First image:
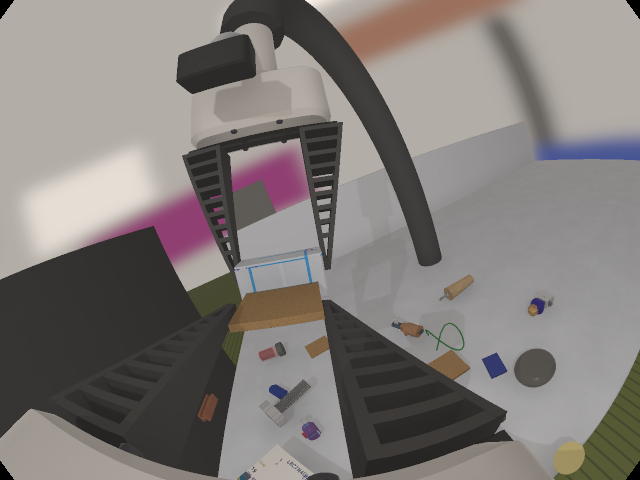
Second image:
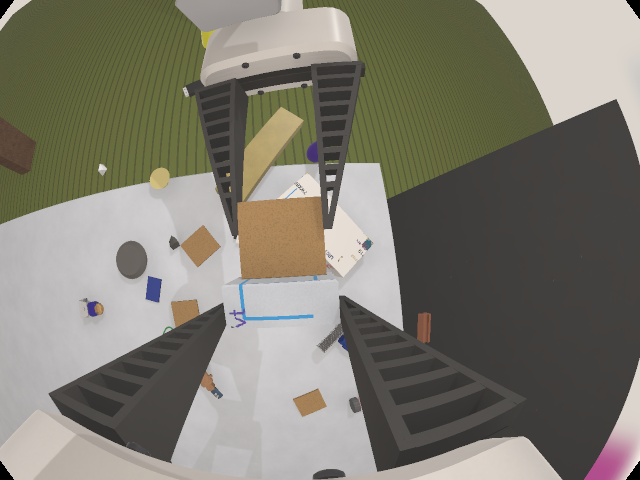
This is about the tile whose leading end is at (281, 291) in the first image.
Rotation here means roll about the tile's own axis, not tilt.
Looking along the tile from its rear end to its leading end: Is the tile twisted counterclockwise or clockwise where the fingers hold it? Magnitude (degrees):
counterclockwise, 7.4 deg

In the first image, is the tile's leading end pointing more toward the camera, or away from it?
away
